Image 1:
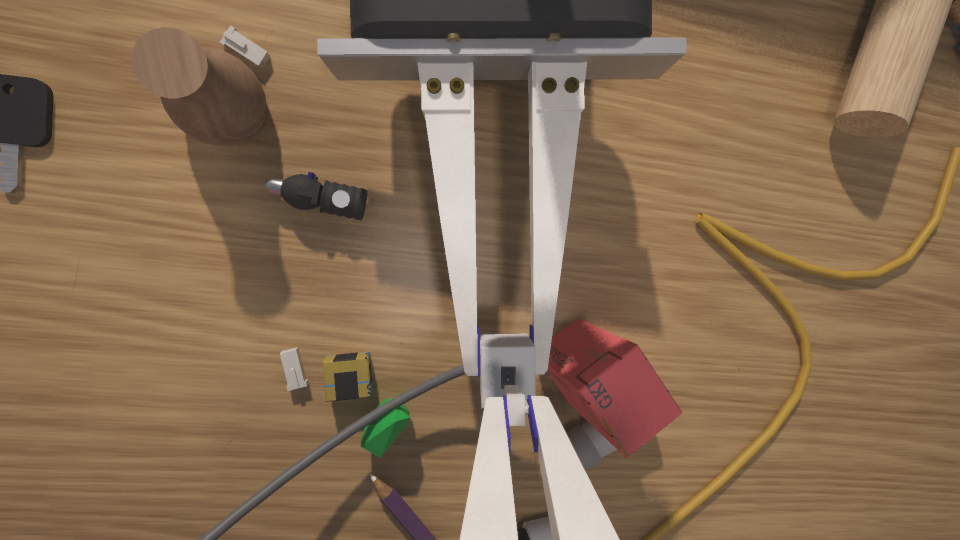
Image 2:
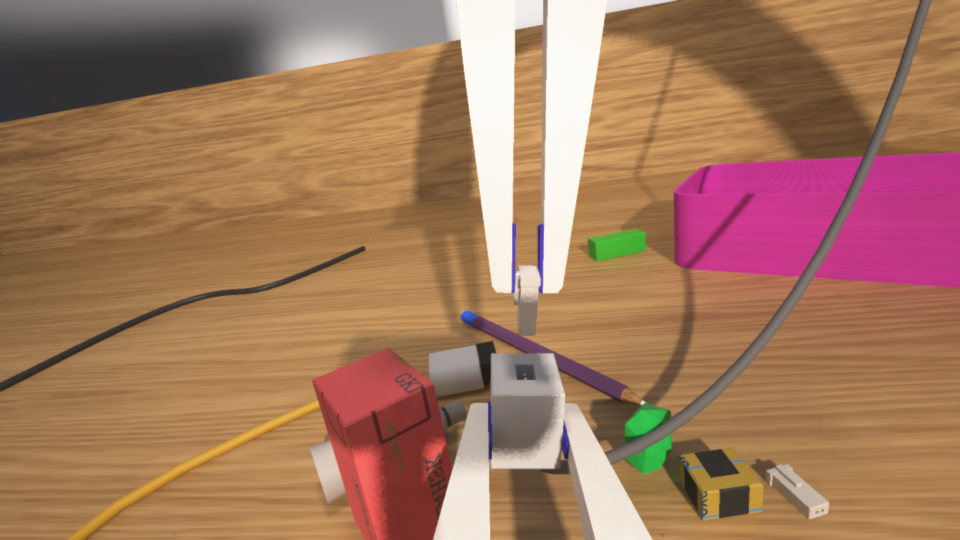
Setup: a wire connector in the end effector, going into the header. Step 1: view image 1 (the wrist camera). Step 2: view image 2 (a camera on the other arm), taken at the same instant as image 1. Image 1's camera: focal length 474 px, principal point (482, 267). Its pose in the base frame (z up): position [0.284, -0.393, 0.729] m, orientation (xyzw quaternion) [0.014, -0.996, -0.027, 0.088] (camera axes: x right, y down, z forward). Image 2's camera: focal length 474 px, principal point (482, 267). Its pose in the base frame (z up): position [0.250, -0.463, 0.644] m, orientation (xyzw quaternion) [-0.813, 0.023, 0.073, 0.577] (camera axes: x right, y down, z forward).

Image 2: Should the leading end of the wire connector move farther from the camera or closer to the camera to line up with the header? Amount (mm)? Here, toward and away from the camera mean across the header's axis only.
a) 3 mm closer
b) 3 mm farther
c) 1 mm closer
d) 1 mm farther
a
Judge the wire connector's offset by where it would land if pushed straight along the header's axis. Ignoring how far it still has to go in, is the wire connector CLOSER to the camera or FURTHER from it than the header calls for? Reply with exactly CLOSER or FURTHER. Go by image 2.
FURTHER
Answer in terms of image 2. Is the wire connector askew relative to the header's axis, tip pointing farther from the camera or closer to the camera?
farther
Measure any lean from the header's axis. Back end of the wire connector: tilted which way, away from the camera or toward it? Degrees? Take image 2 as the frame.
Toward the camera, 4°
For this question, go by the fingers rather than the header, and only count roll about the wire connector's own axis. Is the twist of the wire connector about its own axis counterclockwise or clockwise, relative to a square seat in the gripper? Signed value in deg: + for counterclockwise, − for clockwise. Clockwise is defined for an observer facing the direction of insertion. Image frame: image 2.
0
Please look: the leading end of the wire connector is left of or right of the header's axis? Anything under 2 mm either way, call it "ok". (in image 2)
ok
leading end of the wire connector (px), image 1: (511, 395)
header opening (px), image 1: (508, 377)
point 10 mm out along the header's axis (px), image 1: (511, 386)
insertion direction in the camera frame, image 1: [-0.03, -0.05, 1.00]
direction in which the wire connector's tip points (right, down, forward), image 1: [-0.02, 0.03, 1.00]
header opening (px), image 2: (525, 372)
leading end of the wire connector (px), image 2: (526, 329)
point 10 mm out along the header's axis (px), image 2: (526, 340)
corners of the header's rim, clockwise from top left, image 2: (514, 364), (533, 364), (536, 379), (516, 379)
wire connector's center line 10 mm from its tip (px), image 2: (527, 297)
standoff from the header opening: 12 mm
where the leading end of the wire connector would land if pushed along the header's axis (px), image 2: (524, 367)
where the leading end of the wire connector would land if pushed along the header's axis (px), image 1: (508, 385)
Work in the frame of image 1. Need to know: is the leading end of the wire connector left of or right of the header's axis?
left
